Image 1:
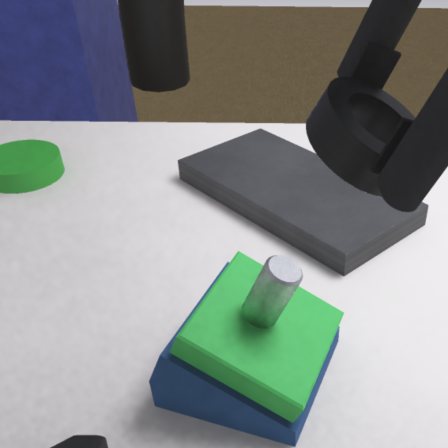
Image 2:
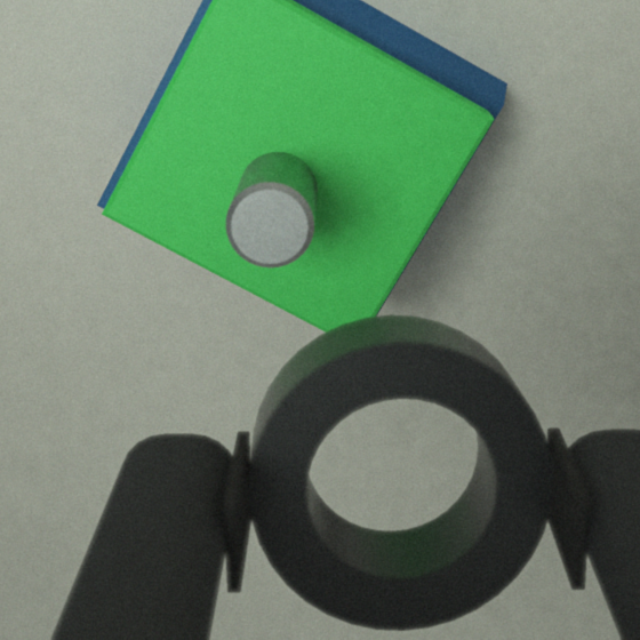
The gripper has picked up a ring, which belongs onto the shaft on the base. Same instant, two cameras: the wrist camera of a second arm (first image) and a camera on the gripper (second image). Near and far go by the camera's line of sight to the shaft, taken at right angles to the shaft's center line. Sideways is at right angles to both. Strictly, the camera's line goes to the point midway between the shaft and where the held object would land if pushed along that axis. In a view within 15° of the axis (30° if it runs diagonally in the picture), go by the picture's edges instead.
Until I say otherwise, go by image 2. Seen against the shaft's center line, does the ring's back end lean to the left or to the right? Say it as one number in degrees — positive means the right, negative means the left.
2.5

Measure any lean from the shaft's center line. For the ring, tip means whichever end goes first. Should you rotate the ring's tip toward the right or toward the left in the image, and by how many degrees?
Toward the right, 2.5°

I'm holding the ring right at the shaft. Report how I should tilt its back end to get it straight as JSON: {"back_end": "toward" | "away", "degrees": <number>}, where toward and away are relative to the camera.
{"back_end": "away", "degrees": 5.4}

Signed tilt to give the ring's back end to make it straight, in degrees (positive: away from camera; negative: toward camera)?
+5.4°

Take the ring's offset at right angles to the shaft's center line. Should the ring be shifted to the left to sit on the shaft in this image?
Yes

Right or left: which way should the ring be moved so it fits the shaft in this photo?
left

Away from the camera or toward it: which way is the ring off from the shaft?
away

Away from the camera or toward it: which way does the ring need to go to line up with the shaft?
toward
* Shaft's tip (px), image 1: (285, 268)
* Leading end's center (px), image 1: (357, 152)
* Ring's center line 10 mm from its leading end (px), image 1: (378, 123)
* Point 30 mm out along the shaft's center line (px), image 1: (318, 210)
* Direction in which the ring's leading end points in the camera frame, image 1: [-0.48, 0.56, 0.68]
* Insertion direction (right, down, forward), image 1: [-0.39, 0.61, 0.69]
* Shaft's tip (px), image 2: (269, 227)
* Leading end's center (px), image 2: (391, 449)
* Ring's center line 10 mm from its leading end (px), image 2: (400, 484)
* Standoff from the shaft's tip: 65.9 mm
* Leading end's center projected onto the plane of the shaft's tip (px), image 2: (374, 275)
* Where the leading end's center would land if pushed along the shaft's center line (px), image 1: (269, 303)

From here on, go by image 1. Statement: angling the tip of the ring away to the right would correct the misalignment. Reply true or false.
true

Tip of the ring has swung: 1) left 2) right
1
